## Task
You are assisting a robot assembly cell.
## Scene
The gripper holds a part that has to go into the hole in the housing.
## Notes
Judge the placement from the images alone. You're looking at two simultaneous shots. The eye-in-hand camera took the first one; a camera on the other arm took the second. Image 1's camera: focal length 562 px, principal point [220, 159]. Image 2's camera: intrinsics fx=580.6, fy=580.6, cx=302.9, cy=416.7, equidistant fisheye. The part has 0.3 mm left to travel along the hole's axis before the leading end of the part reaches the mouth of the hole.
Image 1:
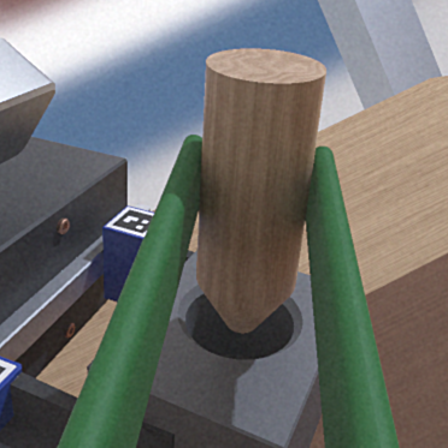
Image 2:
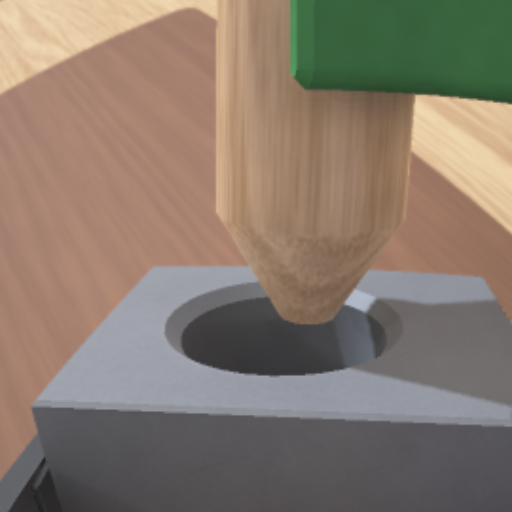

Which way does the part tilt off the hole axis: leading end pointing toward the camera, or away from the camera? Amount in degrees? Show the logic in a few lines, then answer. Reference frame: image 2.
Leading end at [306, 313]
20 mm back along its center line: [312, 168]
If it were straight, that would be at [308, 168]
The difference has a component of 0.2 px away from the camera
At about 1.11 px/mm, that's 0.2 / 1.11 = 0.2 mm
Its rear end leans asin(0.2 / 20) = 1° that way, so its leading end points toward the camera
So: toward, 1 deg
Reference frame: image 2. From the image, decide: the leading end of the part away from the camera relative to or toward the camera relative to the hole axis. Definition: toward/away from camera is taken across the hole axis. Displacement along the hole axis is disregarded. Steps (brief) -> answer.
Image 2: leading end at [306, 313], hole at [283, 319]
Image 1: leading end at [241, 322], hole at [240, 314]
Let g be the gap along the axis, d the offset away from image 2's camera, and s the offset to the right in image 2
s ≈ 3.2 mm
In image 2 it looks 0.8 mm out along the axis: 0.92 g + 0.39 d - 0.01 s = 0.8
In image 1 it looks 0.5 mm across the axis (right is positive): 0.96 d - 0.26 s = 0.5
Solving: g = 0.3 mm, d = 1.4 mm
So: away
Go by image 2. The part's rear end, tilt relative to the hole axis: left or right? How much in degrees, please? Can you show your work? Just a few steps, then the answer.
Leading end at [306, 313]
20 mm back along its center line: [312, 168]
If it were straight, that would be at [308, 168]
The difference has a component of 4.1 px right
At about 7.98 px/mm, that's 4.1 / 7.98 = 0.5 mm
Its rear end leans asin(0.5 / 20) = 1° that way, so its leading end points left
So: right, 1 deg
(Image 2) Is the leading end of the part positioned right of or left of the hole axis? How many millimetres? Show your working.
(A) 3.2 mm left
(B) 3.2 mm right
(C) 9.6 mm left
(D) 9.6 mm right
Leading end at [306, 313], hole at [283, 319]
Gap along the axis ≈ 0.3 mm
Pushed straight in, it lands at [306, 315]
Its miss has a component of 23.2 px right
Scale that way ≈ 7.32 px/mm
Offset = 23.2 / 7.32 = 3.2 mm
So: B
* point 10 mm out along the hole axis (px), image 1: [243, 282]
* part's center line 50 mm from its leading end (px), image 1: [258, 142]
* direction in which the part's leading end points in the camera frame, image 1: [-0.06, 0.90, 0.43]
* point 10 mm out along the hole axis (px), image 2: [283, 248]
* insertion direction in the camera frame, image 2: [-0.01, 0.84, 0.54]
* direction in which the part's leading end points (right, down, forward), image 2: [-0.03, 0.85, 0.53]
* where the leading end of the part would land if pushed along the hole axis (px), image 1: [241, 323]
